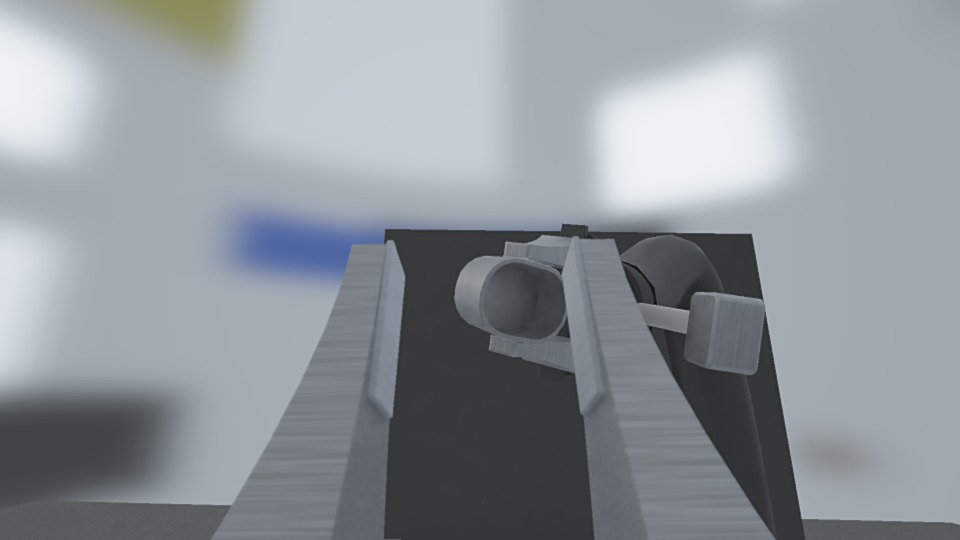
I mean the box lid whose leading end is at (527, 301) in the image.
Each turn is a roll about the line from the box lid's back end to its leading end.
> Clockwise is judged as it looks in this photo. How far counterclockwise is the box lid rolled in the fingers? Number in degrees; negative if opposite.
-5
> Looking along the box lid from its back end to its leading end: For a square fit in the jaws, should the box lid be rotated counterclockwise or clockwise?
Clockwise
